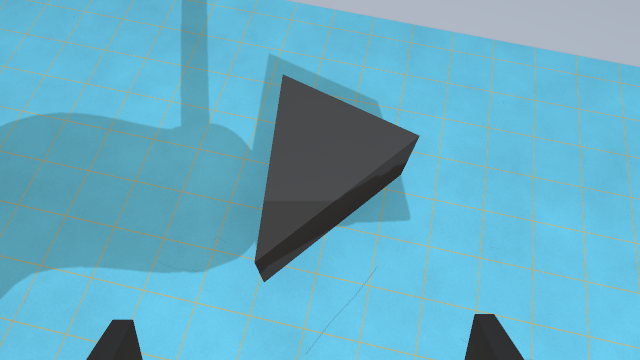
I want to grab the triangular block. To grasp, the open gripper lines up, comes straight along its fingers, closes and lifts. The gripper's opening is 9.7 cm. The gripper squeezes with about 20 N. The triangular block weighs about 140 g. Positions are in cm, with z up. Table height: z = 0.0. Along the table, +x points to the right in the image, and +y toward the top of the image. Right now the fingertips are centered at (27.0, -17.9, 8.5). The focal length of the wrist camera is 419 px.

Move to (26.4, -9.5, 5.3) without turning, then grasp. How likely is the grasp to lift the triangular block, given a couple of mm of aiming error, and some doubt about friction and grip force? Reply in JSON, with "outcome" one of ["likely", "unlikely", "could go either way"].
{"outcome": "unlikely"}
